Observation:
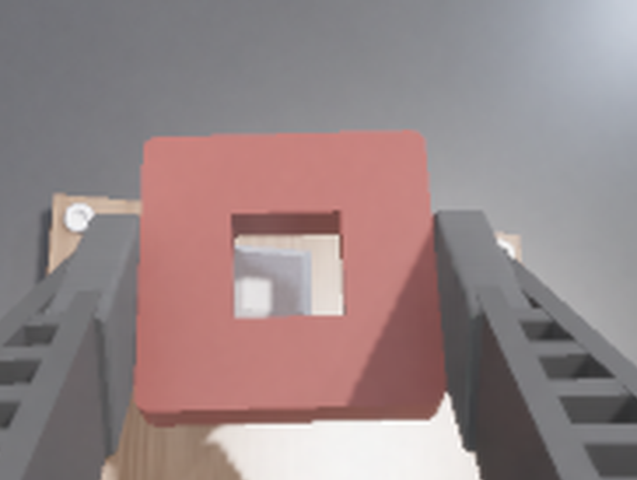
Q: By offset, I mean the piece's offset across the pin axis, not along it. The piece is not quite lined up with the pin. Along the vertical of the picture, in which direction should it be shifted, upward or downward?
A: Upward
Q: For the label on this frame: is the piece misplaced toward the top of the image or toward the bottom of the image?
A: Bottom
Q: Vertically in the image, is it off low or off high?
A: Low
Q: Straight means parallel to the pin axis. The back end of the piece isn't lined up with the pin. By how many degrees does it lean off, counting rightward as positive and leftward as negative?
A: -14°
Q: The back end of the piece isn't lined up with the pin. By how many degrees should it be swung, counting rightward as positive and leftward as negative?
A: +14°
